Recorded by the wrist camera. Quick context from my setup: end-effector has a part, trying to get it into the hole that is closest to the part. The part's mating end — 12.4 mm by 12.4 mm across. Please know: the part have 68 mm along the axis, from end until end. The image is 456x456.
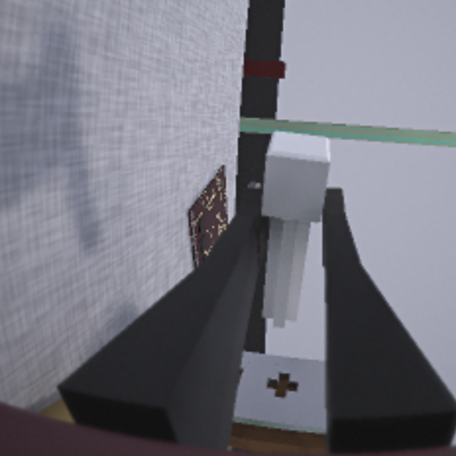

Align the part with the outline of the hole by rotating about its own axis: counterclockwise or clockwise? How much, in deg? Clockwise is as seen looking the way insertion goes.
5° clockwise
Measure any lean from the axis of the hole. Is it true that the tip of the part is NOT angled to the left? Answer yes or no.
no
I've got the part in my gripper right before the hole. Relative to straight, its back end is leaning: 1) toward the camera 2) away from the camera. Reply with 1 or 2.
1
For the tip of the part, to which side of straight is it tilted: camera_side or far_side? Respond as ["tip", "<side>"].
["tip", "far_side"]
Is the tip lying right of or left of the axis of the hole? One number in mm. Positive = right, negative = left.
-0.4
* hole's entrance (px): (282, 385)
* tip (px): (279, 315)
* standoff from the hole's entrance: 41.7 mm
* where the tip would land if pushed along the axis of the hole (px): (281, 384)
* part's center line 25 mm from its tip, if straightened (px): (279, 261)
